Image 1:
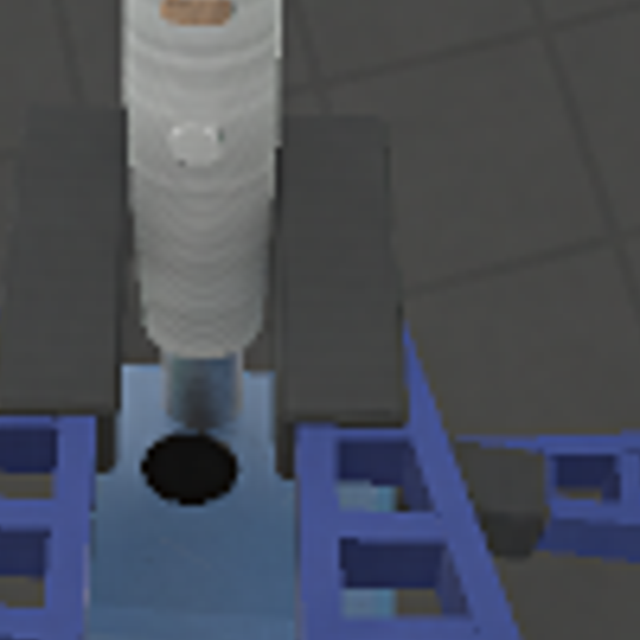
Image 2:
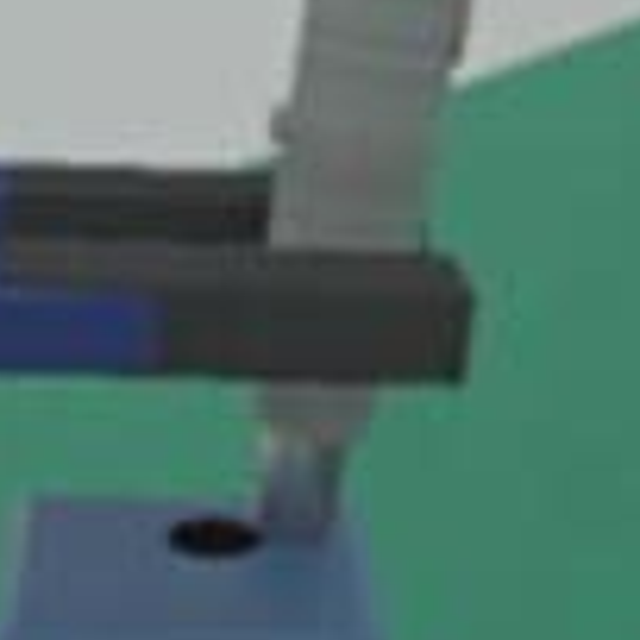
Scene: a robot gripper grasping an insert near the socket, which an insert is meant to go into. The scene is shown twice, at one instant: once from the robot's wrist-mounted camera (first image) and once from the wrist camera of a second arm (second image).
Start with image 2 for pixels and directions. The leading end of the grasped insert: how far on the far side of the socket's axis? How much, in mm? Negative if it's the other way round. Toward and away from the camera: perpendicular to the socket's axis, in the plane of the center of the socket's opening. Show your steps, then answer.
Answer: Image 2: tip at (292, 529), socket at (214, 537)
Image 1: tip at (203, 405), socket at (190, 467)
Let g be the gap along the axis, d the offset away from image 2's camera, and s the offset to the right in image 2
s ≈ 5.9 mm
In image 2 it looks 0.7 mm out along the axis: 0.9 g + 0.44 d - 0.01 s = 0.7
In image 1 it looks 0.8 mm across the axis (right is positive): -1.0 d + 0.08 s = 0.8
Solving: g = 1.0 mm, d = -0.3 mm
So: -0.3
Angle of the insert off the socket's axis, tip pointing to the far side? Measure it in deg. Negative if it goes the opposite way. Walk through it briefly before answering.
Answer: If it were straight, the insert would be seen about 64° from end-on
It's seen about 67° from end-on
Its tail end leans 67 - 64 = 3° to the far side, so its tip points to the near side
So: -3
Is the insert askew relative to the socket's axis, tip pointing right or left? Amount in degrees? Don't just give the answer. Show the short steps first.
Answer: Tip at (292, 529)
30 mm back along its center line: (359, 147)
If it were straight, that would be at (306, 147)
The difference has a component of 53.3 px right
At about 14.0 px/mm, that's 53.3 / 14.0 = 3.8 mm
Its tail end leans asin(3.8 / 30) = 7° that way, so its tip points left
So: Left, 7 degrees
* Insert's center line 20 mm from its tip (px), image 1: (202, 213)
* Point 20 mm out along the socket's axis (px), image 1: (198, 301)
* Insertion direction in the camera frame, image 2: [-0.02, 0.95, 0.30]
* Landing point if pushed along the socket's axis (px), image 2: (291, 541)
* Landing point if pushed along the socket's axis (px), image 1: (202, 412)
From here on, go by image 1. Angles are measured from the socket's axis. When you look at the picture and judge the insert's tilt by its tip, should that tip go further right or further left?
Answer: The tip should go further left.
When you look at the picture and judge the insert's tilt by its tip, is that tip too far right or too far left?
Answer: The tip is too far right.
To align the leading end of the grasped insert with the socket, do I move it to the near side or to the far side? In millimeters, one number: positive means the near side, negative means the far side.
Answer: 5.9
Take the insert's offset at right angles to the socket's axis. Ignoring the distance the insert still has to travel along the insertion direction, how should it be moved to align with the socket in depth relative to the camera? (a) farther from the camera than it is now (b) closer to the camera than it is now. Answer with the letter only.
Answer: b
